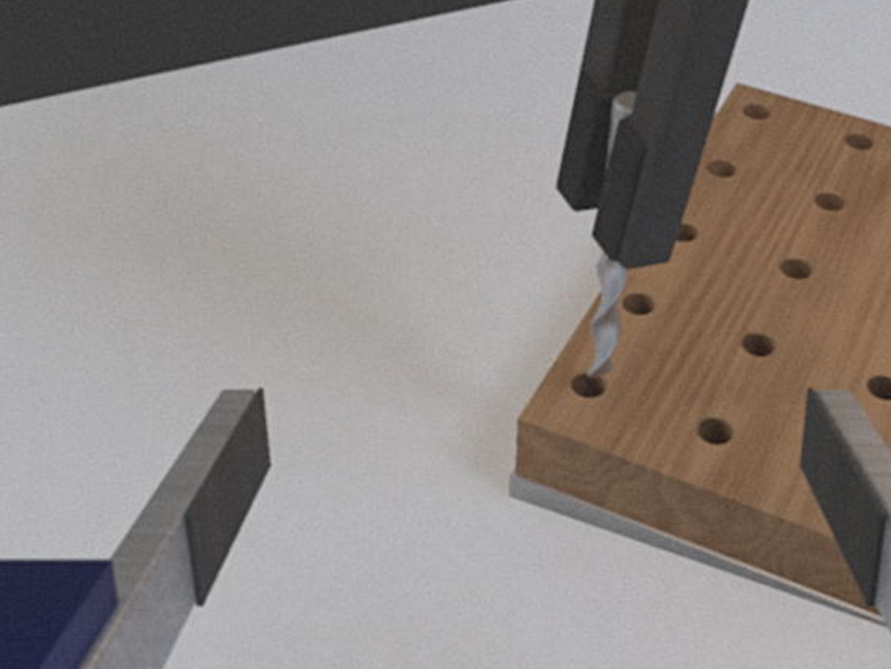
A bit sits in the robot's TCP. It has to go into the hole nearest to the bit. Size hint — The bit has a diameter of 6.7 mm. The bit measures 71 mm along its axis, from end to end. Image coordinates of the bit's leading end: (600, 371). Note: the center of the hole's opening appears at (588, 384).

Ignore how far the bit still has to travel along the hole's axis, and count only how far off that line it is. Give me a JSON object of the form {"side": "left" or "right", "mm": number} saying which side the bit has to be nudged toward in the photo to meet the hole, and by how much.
{"side": "left", "mm": 2.3}
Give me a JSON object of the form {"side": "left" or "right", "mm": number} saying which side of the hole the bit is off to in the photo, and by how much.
{"side": "right", "mm": 2.3}
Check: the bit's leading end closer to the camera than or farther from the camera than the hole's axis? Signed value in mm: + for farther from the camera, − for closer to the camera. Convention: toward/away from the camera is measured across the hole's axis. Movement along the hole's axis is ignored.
-3.8
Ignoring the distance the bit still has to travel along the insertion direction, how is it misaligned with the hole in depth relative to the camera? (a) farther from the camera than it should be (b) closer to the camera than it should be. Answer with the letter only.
b
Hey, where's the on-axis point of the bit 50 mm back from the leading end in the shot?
(620, 192)
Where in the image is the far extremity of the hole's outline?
(590, 371)
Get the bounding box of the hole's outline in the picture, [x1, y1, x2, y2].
[571, 371, 606, 396]
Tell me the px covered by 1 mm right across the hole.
4.3
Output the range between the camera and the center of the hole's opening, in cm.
28.0 cm
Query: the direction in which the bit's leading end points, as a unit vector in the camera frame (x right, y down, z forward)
[-0.04, 0.65, 0.76]
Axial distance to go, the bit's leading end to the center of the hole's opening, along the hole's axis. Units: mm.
8.5 mm
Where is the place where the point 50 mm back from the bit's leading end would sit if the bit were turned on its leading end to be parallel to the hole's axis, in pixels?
(620, 192)
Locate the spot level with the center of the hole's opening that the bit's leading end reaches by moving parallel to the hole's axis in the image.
(597, 396)
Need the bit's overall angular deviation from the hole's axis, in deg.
0°
